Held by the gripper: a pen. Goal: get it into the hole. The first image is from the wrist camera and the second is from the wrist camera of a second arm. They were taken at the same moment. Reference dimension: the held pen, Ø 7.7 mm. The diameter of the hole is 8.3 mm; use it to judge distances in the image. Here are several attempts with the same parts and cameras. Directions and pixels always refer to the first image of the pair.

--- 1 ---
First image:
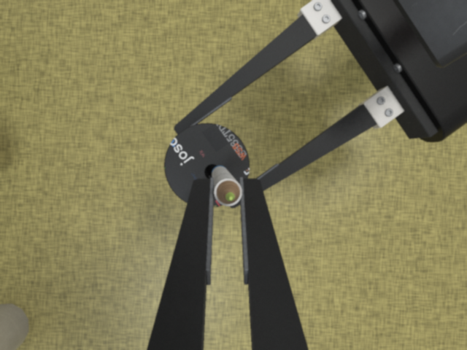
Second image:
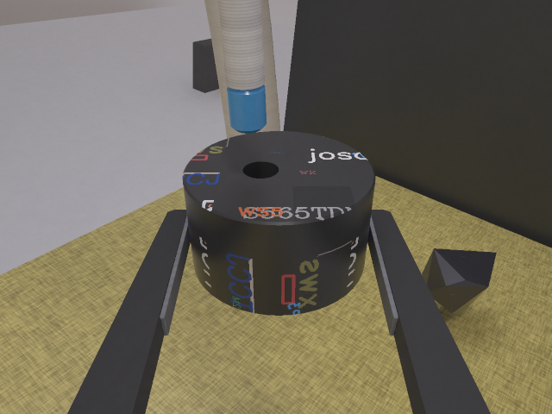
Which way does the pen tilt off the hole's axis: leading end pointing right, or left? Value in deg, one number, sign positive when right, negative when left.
-3
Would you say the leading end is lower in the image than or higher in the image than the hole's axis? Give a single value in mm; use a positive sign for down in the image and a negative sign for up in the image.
-0.1
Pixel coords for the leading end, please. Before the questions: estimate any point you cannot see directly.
(219, 173)
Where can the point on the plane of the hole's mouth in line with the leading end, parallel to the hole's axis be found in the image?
(220, 171)
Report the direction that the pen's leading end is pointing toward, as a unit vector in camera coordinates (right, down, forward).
[-0.07, -0.08, 0.99]
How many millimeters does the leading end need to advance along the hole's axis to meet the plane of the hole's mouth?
11.8 mm

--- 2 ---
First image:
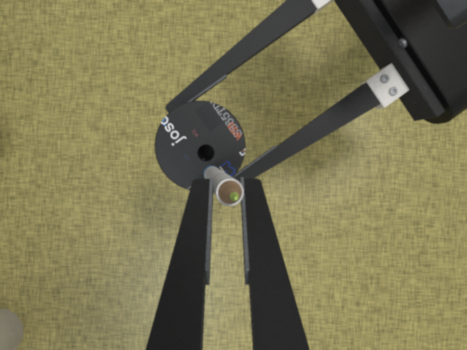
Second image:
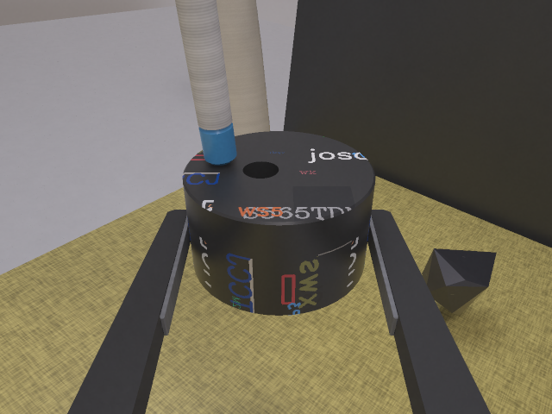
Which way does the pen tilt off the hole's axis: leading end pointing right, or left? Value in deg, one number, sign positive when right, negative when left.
-6
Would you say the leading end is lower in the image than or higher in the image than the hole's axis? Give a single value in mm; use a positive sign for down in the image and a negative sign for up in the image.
9.9
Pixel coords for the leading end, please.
(211, 173)
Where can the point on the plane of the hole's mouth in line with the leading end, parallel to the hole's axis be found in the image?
(211, 173)
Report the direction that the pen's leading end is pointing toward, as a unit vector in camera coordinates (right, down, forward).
[-0.13, -0.08, 0.99]
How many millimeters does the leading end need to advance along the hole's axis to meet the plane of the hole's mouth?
0.9 mm

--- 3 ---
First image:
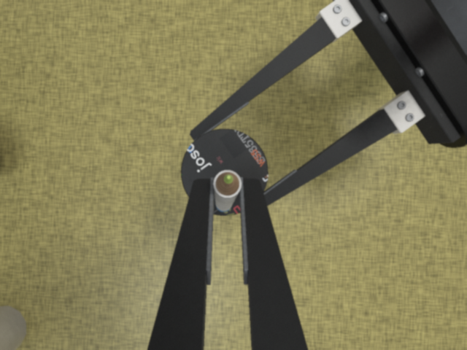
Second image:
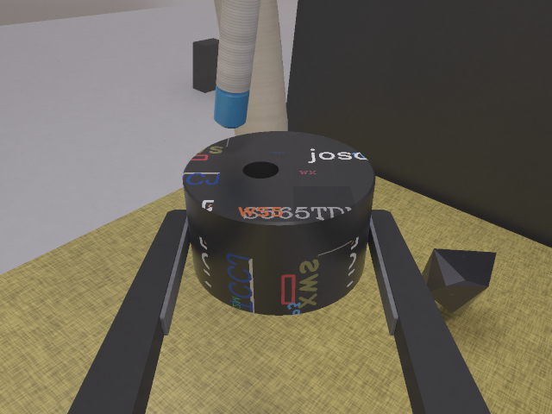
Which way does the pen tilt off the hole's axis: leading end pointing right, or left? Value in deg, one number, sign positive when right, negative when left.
-1
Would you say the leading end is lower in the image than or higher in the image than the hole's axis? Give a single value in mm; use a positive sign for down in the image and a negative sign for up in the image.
11.7
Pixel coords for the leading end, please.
(223, 204)
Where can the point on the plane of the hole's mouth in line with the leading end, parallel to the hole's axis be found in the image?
(223, 201)
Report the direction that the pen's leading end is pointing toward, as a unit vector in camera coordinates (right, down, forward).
[-0.04, 0.13, 0.99]
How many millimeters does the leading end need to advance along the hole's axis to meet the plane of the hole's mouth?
7.8 mm

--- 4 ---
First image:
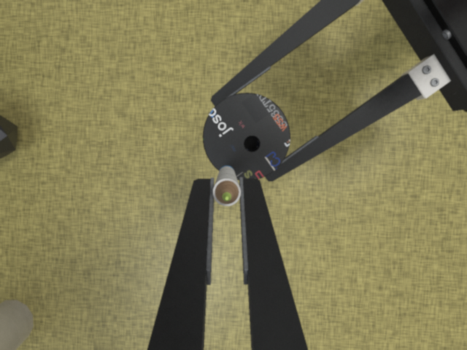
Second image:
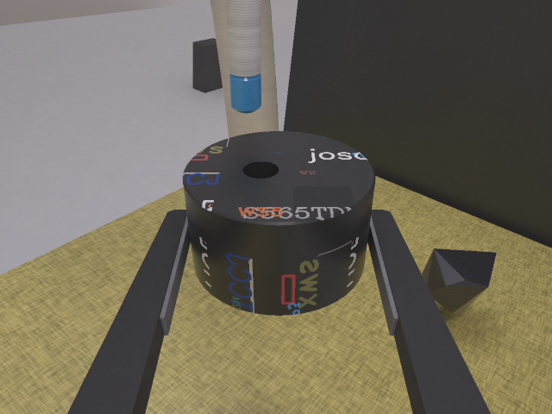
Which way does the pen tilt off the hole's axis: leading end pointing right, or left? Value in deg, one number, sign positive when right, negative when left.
-1
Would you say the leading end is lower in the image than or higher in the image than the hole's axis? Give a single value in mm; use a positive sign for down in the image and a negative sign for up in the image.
14.2
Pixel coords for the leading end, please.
(226, 173)
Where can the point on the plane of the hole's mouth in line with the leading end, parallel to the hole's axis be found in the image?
(227, 171)
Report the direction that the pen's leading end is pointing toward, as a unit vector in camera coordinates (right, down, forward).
[-0.02, -0.08, 1.00]
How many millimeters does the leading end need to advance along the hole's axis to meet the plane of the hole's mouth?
7.7 mm

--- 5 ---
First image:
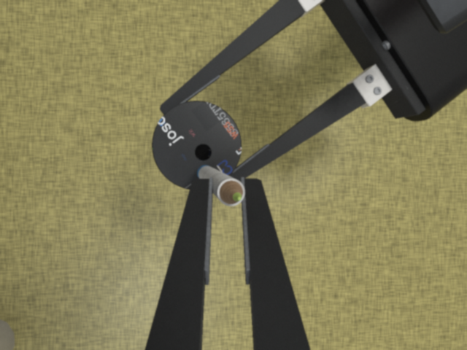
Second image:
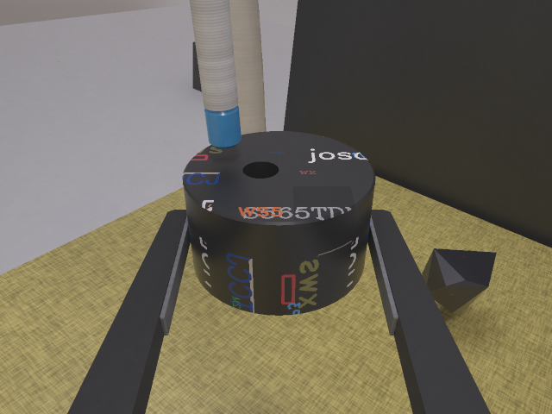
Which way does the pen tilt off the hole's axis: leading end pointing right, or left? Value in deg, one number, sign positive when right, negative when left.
-3
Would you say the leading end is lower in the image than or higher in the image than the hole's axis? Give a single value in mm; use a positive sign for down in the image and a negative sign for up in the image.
9.9
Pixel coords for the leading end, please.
(205, 172)
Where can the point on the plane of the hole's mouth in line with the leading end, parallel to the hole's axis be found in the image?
(204, 172)
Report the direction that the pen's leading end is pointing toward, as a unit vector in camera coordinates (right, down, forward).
[-0.16, -0.08, 0.98]
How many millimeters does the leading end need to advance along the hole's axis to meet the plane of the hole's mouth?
4.2 mm

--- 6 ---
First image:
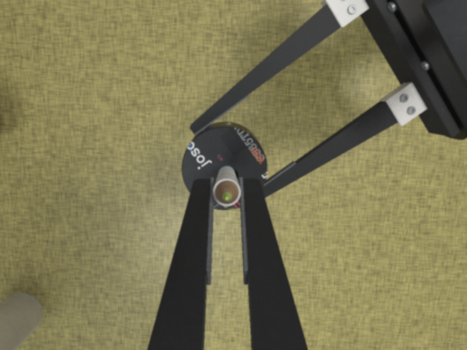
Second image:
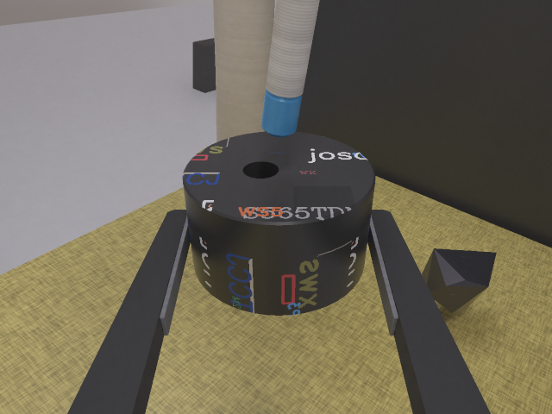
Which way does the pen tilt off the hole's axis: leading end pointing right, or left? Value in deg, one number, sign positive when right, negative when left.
0
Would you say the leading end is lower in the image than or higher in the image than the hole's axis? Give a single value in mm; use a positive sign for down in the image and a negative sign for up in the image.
-3.7
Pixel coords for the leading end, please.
(226, 173)
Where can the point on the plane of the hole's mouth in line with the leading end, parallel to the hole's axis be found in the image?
(226, 168)
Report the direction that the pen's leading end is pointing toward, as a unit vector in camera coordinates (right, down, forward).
[-0.02, -0.08, 1.00]
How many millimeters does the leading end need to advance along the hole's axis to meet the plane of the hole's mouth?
10.0 mm
